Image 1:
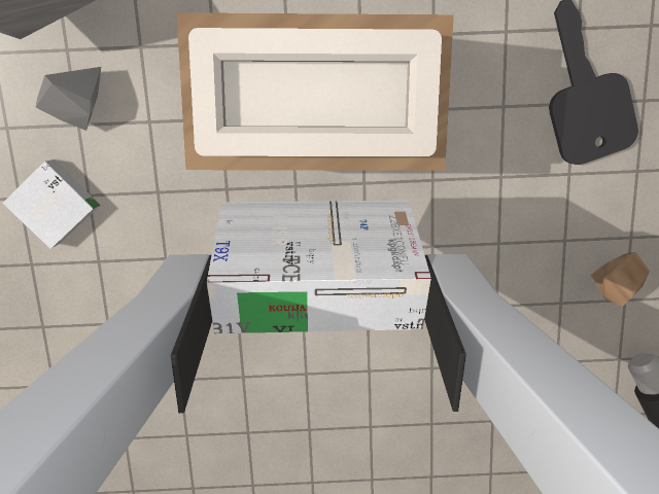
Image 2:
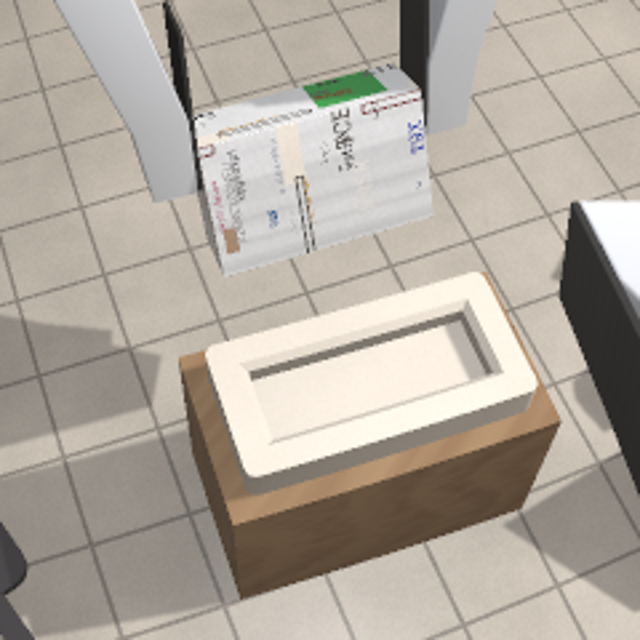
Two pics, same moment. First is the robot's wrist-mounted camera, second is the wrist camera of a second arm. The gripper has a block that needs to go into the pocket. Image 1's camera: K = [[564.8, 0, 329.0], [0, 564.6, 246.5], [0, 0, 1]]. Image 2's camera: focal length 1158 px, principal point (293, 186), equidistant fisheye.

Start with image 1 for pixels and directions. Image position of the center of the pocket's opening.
(315, 94)
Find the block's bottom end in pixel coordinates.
(315, 225)
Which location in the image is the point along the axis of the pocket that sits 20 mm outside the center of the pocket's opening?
(315, 93)
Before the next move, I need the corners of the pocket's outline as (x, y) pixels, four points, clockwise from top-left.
(219, 59), (411, 60), (408, 127), (222, 126)
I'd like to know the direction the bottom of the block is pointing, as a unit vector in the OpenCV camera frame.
[-0.05, -0.61, 0.79]
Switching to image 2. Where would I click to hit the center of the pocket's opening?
(372, 369)
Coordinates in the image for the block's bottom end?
(319, 229)
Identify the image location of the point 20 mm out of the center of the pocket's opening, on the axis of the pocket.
(379, 317)
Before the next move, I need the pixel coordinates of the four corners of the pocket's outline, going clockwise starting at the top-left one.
(247, 368), (463, 306), (494, 369), (272, 436)
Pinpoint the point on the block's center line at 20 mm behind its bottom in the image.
(307, 148)
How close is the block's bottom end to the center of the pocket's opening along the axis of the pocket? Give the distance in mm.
6.0 mm
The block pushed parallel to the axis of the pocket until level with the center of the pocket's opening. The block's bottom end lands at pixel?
(319, 245)
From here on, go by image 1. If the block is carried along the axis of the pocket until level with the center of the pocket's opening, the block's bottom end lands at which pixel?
(316, 221)
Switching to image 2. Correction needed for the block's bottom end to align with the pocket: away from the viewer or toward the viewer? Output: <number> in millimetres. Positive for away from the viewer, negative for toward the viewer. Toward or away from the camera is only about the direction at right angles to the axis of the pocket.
-30.2
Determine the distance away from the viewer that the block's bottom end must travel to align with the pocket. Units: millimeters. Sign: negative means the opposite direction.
-30.2
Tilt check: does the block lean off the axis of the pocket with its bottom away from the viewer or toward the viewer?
toward
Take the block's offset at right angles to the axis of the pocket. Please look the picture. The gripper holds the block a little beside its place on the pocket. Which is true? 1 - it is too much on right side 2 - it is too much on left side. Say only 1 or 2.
2
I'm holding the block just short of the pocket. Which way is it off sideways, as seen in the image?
Left.
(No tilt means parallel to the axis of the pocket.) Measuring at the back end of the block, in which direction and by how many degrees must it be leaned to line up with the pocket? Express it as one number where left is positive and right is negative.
-11°
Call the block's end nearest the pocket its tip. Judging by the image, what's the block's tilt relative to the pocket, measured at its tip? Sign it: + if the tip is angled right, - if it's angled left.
11°
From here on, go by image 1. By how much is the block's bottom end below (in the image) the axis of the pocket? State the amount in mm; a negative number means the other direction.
33.1
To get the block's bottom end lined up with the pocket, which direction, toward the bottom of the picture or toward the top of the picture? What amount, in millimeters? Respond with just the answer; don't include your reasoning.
33.1 mm up
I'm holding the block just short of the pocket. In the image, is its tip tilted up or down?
Up
